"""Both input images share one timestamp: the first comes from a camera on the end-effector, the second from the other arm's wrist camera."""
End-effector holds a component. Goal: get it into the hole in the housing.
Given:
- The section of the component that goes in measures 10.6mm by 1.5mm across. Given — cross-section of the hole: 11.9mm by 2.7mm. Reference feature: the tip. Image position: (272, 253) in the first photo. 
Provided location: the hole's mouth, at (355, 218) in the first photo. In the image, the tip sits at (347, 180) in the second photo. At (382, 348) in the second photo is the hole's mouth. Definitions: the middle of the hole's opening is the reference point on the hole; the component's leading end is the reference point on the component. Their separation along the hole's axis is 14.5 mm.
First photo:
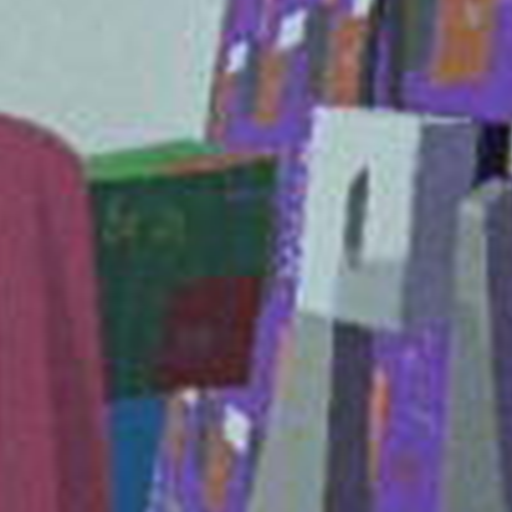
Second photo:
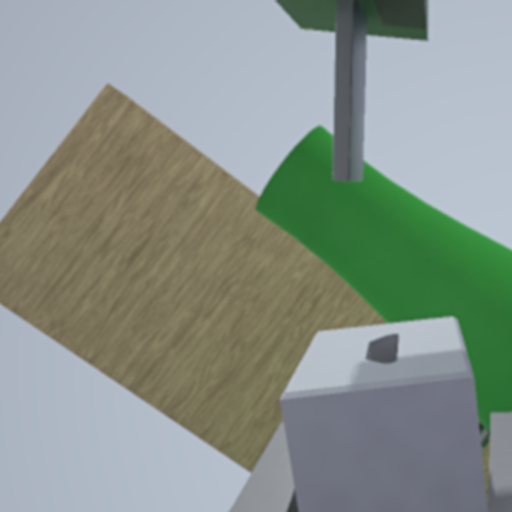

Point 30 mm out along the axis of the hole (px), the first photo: (192, 229)
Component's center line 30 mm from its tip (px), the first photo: (129, 272)
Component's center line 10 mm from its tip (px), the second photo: (350, 47)
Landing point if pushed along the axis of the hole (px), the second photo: (371, 358)
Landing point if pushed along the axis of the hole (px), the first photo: (346, 246)

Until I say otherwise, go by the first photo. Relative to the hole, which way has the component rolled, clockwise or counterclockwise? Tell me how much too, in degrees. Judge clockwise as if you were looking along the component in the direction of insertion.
Clockwise, 2°

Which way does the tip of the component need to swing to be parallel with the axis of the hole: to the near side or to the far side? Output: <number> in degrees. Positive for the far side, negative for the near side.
-9

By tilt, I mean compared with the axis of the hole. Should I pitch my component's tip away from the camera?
No.

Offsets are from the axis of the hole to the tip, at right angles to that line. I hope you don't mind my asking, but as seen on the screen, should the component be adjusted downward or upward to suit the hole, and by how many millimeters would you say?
Upward, 3.1 mm

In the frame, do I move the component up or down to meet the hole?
up

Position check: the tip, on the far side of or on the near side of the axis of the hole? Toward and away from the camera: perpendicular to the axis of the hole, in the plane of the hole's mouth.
Far side

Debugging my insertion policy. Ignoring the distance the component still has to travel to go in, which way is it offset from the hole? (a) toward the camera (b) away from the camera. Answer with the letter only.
b
